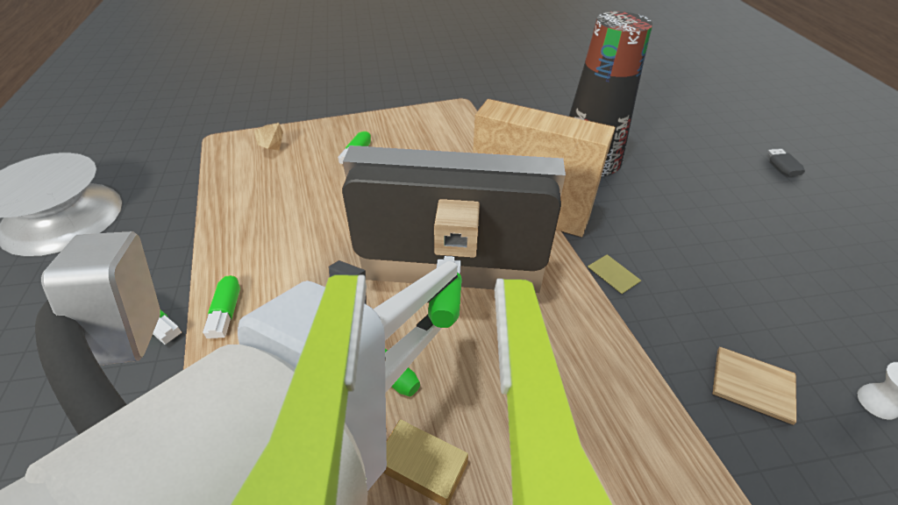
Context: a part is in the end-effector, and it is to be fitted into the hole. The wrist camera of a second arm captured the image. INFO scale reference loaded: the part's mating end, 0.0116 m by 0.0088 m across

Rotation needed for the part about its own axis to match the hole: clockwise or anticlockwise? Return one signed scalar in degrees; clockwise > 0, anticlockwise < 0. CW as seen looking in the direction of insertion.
-1
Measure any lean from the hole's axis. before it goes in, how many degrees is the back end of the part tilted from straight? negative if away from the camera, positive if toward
+17°
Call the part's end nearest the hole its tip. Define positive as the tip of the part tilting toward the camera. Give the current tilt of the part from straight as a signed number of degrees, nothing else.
-17
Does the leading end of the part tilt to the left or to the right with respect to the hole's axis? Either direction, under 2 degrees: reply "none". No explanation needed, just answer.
none
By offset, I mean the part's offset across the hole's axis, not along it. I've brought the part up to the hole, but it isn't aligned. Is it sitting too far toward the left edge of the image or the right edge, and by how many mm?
The left edge, 1.9 mm
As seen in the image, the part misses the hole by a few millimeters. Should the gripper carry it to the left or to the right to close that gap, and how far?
To the right, 1.9 mm
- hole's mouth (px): (455, 241)
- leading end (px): (448, 265)
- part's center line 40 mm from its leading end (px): (443, 310)
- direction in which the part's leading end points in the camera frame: [0.06, -0.48, 0.88]
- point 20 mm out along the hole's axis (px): (452, 268)
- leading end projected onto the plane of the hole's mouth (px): (452, 241)
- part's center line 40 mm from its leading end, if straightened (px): (440, 328)
